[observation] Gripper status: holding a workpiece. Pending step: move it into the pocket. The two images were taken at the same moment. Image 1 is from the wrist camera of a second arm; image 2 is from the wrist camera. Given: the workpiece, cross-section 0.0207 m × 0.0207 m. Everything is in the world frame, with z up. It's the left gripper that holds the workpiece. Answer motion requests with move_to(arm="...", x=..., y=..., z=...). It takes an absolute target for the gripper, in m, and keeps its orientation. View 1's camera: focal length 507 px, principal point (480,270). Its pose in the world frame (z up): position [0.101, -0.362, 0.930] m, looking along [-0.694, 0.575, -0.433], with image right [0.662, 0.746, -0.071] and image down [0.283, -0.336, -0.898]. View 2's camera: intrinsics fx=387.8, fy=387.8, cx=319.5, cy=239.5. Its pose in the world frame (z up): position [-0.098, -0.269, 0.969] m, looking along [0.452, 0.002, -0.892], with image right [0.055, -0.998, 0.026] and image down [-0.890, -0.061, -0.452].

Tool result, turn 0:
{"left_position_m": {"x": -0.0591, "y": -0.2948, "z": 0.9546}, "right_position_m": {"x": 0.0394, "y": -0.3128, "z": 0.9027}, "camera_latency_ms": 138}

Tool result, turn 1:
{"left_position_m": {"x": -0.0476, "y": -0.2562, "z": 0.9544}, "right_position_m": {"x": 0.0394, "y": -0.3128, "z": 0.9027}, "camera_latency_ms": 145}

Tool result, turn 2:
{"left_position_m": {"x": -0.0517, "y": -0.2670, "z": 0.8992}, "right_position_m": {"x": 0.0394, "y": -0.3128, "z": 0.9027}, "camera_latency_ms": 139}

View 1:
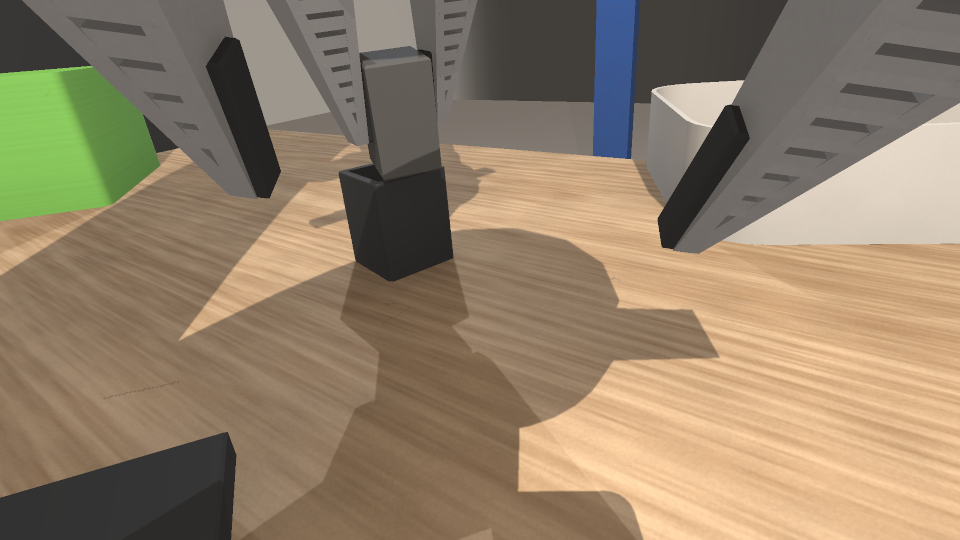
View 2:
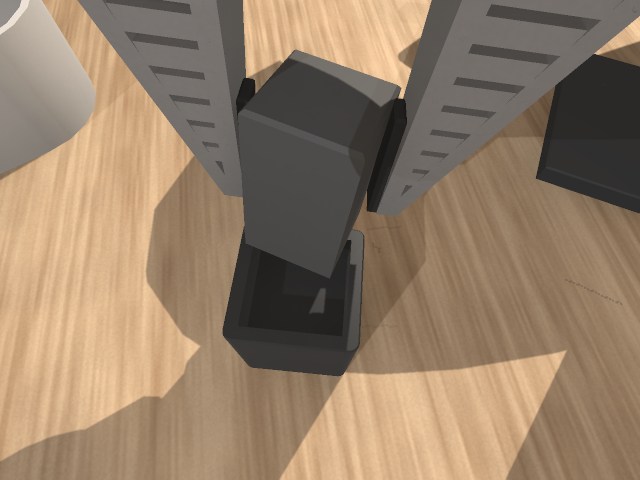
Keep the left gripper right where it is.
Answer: move_to(arm="left", x=-0.0517, y=-0.2670, z=0.8992)
